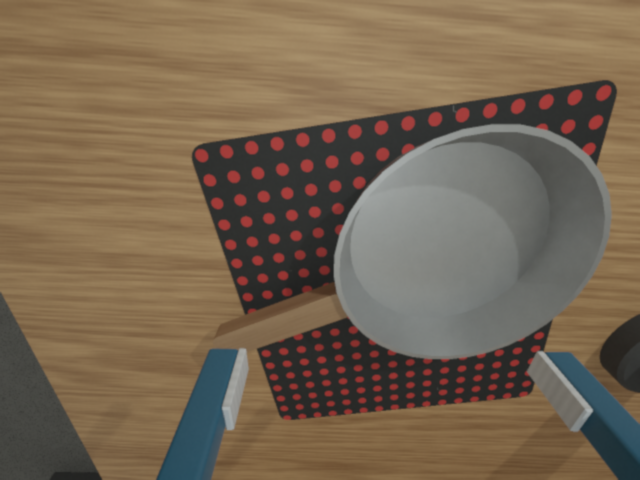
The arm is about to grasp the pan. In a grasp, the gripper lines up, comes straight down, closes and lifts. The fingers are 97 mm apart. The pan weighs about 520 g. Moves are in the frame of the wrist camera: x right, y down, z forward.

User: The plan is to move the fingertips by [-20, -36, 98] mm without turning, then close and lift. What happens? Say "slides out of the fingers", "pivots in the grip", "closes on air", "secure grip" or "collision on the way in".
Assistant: pivots in the grip

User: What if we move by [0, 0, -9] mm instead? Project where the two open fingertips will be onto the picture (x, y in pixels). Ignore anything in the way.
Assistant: [240, 370] and [552, 373]

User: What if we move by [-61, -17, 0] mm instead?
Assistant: [66, 307] and [353, 311]
